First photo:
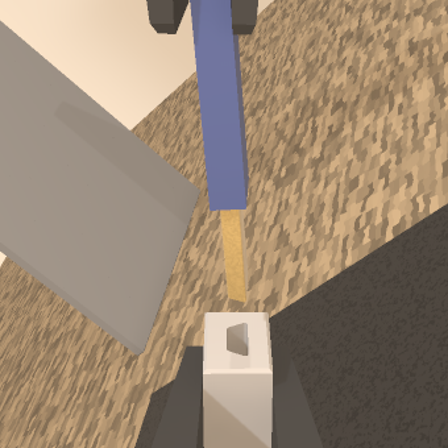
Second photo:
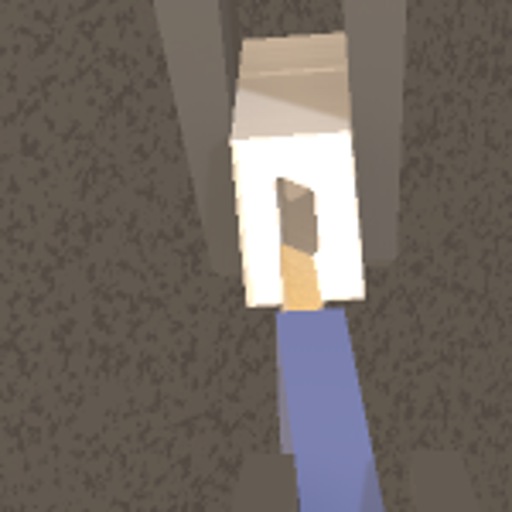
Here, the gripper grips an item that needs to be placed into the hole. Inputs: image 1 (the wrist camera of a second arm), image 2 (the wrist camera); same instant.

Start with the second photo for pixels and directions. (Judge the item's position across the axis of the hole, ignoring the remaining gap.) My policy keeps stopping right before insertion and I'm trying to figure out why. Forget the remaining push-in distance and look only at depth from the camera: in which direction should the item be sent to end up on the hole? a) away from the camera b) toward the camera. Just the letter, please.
b
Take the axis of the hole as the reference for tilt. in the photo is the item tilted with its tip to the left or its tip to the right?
left
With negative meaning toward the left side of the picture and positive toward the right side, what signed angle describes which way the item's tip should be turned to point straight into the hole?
+4.3°
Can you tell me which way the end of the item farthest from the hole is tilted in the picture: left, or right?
Right
